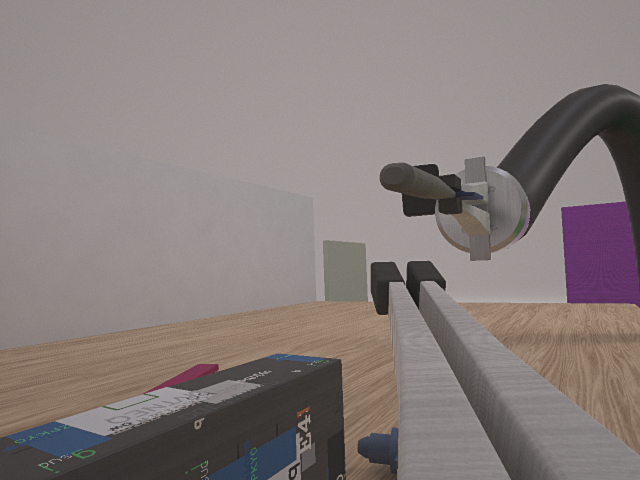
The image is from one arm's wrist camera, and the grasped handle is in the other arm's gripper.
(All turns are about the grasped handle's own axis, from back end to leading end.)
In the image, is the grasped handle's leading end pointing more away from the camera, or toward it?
toward

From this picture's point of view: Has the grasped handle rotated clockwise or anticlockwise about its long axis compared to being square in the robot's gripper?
clockwise
